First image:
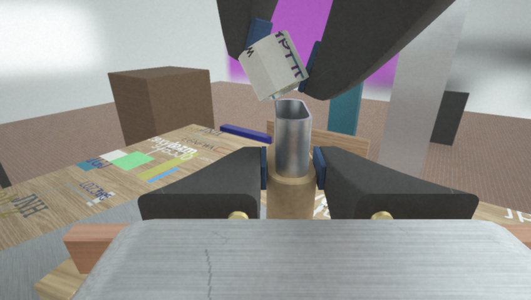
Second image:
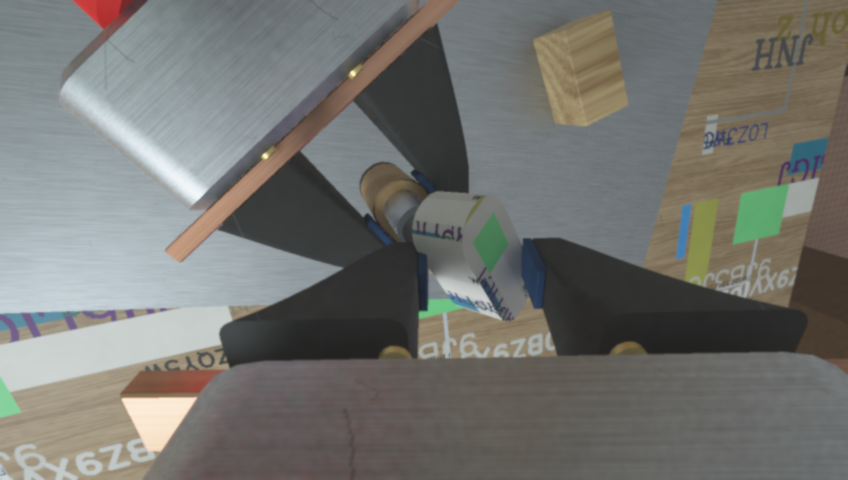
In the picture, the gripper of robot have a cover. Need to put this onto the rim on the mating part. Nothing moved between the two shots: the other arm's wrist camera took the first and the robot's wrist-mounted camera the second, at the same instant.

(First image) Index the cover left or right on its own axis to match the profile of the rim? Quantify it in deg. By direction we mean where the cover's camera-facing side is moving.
Right, 6 degrees
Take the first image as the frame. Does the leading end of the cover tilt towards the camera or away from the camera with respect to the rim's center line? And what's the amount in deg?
Towards, 14 degrees
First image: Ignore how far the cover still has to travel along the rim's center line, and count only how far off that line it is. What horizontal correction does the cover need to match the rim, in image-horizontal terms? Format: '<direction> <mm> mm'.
right 2.1 mm
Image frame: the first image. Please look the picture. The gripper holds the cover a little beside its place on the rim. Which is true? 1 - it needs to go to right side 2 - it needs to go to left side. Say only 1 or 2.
1
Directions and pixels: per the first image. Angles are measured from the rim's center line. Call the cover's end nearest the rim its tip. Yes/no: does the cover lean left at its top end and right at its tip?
yes
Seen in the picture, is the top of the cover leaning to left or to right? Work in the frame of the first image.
left
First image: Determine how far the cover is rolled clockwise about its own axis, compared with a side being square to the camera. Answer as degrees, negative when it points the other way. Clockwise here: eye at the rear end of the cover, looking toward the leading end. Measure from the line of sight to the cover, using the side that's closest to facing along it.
3
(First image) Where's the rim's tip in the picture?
(291, 108)
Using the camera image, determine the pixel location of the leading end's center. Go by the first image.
(286, 90)
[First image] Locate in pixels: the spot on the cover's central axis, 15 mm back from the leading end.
(269, 56)
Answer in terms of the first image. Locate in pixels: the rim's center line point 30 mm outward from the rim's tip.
(294, 27)
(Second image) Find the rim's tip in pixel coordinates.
(441, 250)
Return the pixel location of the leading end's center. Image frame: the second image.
(452, 252)
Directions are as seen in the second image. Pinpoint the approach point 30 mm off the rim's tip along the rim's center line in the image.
(478, 293)
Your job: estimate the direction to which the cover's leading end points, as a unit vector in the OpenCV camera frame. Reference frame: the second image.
[-0.71, -0.13, 0.69]
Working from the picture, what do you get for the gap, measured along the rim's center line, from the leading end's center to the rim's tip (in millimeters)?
7.3 mm
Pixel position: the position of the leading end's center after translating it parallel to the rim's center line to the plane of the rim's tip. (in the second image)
(444, 244)
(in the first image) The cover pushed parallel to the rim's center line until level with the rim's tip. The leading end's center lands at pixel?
(286, 108)
